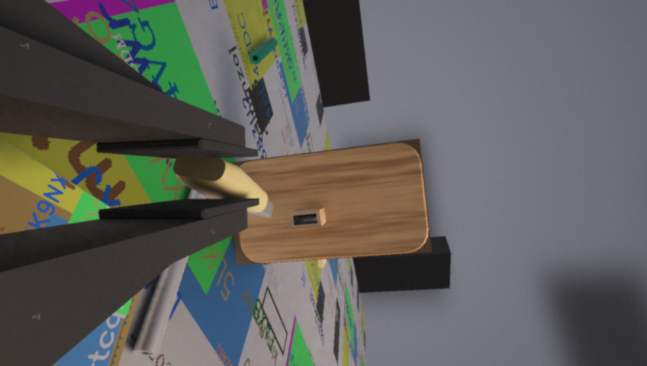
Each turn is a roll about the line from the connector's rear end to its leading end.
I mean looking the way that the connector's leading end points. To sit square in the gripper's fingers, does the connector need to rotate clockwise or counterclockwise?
Counterclockwise
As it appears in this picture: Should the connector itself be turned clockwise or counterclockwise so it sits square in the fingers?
Counterclockwise
